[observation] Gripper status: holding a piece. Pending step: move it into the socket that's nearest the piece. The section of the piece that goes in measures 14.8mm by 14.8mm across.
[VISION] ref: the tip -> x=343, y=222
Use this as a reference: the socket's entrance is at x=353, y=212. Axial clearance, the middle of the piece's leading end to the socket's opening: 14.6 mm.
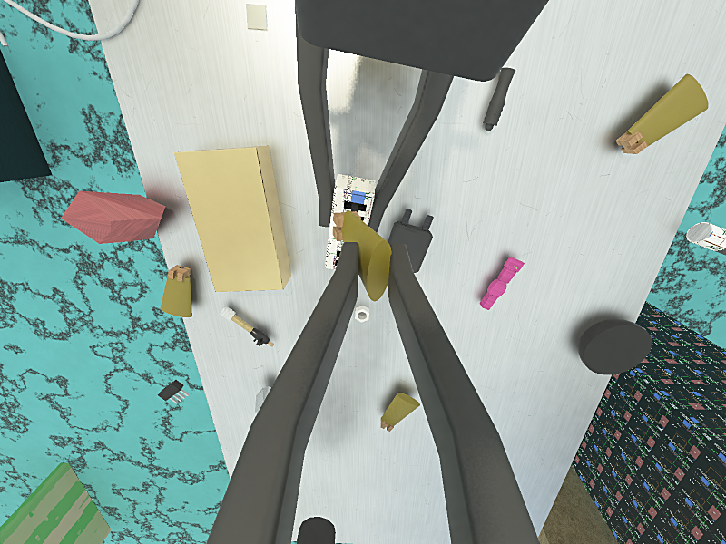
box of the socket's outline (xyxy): [341, 201, 366, 223]
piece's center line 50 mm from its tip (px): x=373, y=264
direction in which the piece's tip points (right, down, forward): [-0.34, -0.54, 0.77]
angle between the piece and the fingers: 23°
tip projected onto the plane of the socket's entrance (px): x=345, y=210
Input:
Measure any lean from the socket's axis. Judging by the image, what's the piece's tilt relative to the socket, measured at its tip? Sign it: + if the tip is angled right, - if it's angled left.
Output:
-21°
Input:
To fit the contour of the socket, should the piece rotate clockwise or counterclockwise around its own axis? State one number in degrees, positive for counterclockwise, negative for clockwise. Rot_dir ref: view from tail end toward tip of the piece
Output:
-4
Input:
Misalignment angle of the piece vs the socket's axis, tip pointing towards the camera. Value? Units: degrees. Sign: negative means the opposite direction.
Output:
-9
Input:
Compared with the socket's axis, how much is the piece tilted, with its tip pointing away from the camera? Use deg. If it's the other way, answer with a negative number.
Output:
+9
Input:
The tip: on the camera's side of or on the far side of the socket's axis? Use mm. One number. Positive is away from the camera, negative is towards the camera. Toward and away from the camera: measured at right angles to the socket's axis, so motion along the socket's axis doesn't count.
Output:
-0.4
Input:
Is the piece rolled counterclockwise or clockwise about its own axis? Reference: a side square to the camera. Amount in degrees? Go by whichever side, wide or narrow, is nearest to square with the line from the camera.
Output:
clockwise, 34°
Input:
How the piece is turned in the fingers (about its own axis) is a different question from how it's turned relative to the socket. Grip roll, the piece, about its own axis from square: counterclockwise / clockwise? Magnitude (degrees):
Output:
clockwise, 4°
